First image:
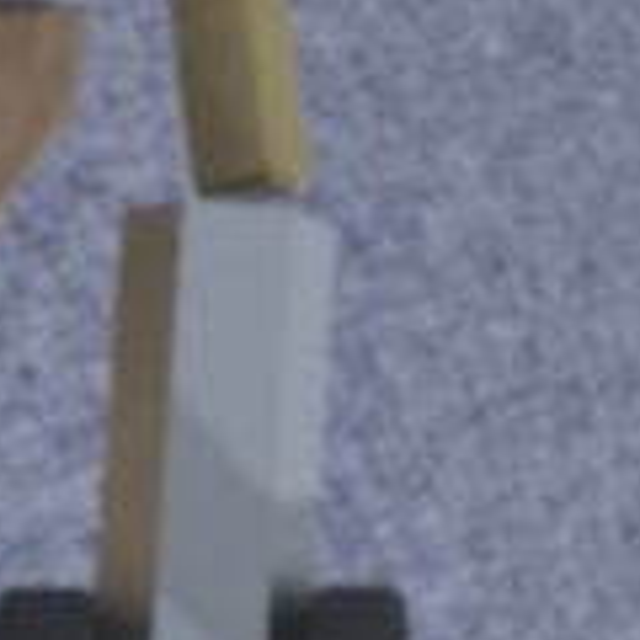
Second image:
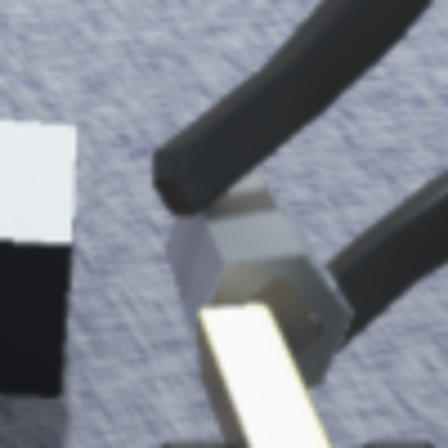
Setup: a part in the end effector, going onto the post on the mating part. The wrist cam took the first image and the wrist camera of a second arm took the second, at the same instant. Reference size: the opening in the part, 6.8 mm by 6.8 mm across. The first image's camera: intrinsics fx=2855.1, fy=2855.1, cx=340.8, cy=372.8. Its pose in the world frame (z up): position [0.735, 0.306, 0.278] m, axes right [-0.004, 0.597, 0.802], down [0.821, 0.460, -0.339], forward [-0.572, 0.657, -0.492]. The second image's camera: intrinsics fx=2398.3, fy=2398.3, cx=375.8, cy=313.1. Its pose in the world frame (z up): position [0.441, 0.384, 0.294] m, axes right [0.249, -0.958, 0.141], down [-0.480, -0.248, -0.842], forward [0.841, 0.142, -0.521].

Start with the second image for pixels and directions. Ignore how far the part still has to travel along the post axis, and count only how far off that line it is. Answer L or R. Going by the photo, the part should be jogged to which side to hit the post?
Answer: L

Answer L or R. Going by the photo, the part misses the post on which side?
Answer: R

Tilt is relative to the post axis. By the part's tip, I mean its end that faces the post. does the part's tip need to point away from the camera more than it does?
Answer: yes

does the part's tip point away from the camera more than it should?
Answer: no

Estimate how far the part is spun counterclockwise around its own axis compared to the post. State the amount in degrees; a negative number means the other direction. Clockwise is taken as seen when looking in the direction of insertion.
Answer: -35

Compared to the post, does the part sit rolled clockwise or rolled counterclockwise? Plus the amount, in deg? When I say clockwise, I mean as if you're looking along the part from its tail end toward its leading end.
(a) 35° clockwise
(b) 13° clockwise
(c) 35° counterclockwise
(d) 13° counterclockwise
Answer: a

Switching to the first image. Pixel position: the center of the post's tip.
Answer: [253, 195]

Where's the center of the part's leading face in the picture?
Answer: [230, 216]

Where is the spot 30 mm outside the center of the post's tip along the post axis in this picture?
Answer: [309, 631]

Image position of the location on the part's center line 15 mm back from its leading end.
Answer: [214, 438]

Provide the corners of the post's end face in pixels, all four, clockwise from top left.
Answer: [200, 198], [269, 182], [306, 192], [238, 207]

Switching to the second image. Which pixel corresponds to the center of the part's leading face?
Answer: [273, 326]

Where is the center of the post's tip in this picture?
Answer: [233, 340]

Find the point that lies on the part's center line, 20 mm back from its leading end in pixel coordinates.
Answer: [250, 277]

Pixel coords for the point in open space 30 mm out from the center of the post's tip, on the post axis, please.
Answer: [182, 215]

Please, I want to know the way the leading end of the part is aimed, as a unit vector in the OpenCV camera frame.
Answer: [0.15, 0.23, -0.96]

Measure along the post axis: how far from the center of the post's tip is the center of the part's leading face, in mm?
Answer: 2 mm

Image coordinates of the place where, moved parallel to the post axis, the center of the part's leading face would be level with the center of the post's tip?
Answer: [277, 335]

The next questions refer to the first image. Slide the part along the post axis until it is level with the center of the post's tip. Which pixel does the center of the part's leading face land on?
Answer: [226, 187]
